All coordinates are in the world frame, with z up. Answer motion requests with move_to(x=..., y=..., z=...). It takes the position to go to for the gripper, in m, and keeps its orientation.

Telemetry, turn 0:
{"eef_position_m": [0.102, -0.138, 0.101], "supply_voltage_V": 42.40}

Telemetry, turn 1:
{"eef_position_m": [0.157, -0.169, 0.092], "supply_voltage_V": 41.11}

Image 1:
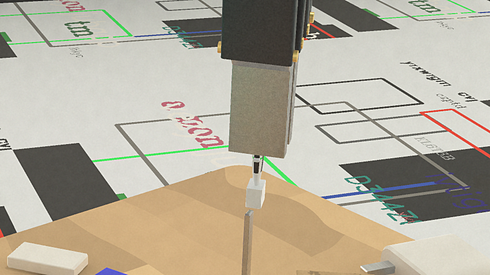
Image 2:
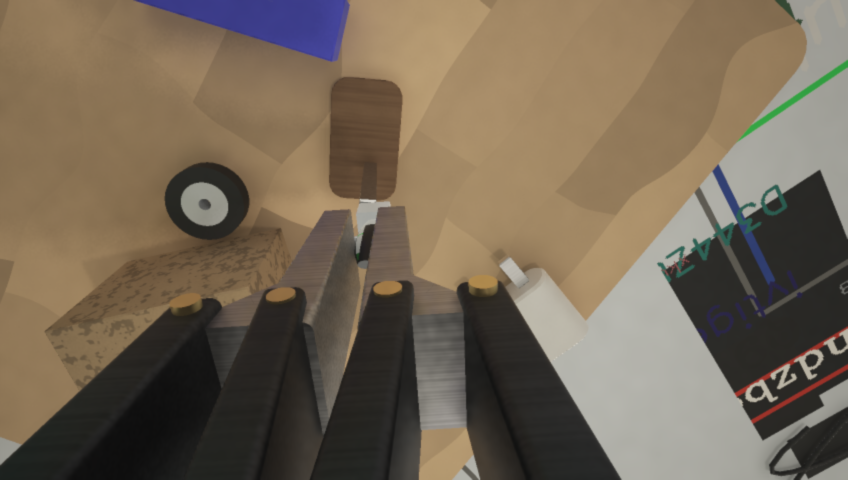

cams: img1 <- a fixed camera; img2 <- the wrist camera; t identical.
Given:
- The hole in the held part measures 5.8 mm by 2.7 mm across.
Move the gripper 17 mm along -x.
move_to(x=0.140, y=-0.169, z=0.092)

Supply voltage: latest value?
41.11 V
